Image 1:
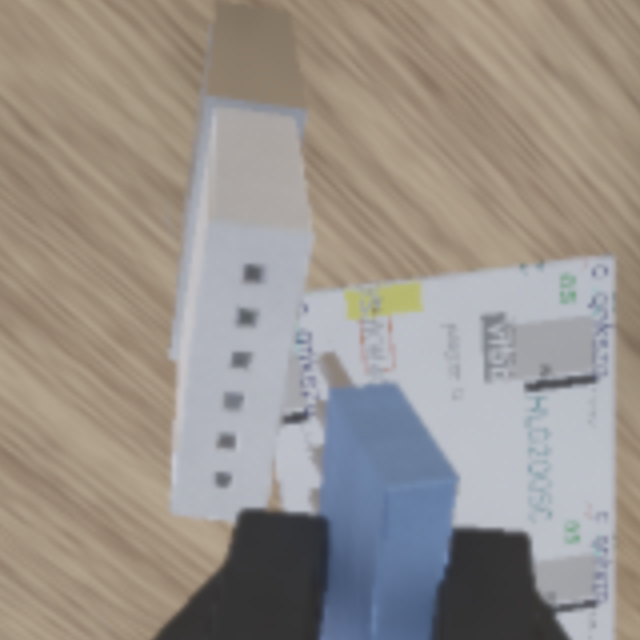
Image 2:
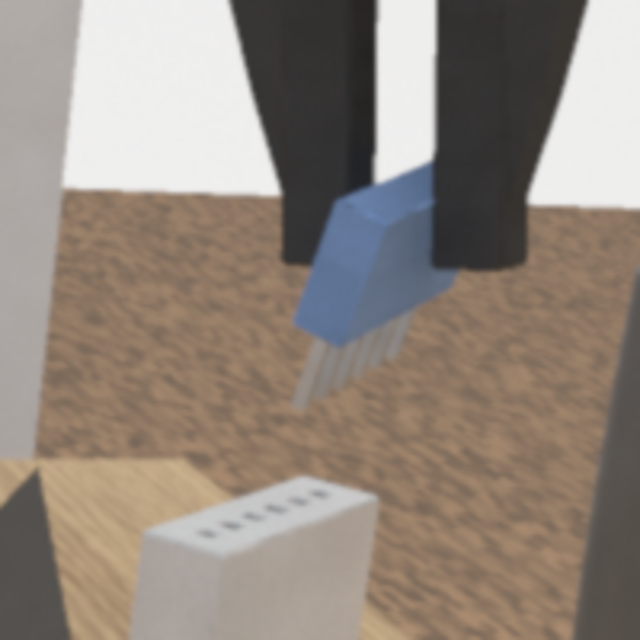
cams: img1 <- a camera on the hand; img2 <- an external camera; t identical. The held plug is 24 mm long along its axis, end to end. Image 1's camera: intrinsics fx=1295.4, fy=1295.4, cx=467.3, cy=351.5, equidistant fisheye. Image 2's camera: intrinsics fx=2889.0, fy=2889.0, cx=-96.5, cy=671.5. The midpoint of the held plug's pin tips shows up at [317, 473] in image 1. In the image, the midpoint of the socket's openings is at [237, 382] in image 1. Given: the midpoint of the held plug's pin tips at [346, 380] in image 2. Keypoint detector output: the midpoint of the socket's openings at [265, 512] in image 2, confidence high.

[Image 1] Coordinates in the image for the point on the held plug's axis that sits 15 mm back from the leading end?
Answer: [369, 570]
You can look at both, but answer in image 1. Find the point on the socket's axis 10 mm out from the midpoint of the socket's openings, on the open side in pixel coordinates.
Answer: [238, 429]
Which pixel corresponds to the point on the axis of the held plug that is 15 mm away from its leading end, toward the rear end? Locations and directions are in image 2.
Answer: [392, 259]
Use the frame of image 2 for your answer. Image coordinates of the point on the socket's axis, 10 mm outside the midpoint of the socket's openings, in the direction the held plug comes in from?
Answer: [276, 429]
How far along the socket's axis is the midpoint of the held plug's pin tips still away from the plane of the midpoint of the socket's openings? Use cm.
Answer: 1.7 cm
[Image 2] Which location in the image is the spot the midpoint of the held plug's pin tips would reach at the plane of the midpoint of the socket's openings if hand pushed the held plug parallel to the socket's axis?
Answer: [324, 528]
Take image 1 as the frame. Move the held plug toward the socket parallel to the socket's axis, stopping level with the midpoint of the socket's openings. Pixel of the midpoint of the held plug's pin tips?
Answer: [307, 386]
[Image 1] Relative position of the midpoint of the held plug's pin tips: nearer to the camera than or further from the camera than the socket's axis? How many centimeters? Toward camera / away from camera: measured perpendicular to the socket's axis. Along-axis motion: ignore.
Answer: Further, 0.1 cm
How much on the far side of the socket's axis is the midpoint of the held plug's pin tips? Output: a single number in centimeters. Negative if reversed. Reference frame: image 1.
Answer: 0.1
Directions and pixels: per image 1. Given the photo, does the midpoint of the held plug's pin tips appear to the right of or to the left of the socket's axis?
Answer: Right
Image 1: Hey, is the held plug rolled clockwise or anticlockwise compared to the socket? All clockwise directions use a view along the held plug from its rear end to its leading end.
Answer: Anticlockwise
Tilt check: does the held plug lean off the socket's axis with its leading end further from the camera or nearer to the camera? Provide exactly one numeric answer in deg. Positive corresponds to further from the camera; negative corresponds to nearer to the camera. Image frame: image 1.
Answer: -4.9
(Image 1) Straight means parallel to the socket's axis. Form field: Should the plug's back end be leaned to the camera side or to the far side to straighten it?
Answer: The back end should be leaned 4.9° to the camera side.
